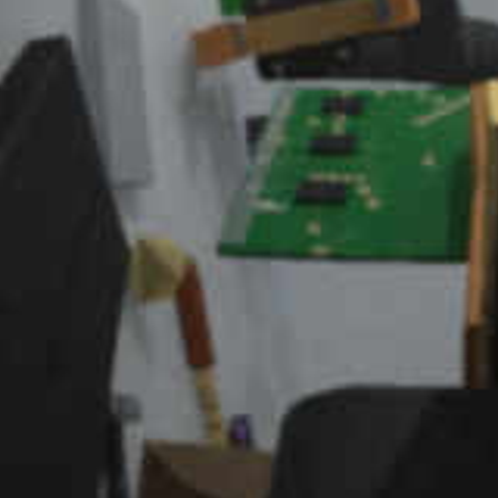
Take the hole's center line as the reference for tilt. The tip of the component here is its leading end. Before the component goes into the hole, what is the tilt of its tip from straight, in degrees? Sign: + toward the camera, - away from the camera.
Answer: -10°
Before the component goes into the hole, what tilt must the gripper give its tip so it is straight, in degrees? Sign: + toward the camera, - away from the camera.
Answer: +10°
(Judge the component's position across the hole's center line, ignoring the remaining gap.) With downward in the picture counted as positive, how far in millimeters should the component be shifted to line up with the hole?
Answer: +15.1 mm
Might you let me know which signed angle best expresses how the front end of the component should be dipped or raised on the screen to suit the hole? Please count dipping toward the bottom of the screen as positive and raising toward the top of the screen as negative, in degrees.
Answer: +9°
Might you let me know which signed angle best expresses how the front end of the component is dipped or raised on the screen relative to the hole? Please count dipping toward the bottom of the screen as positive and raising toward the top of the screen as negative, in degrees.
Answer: -9°
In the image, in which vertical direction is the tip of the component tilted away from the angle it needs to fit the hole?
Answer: Up
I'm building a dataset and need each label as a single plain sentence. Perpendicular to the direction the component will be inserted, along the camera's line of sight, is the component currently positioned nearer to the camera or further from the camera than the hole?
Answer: It is positioned further from the camera.
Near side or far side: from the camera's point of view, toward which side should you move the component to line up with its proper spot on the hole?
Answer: Near side
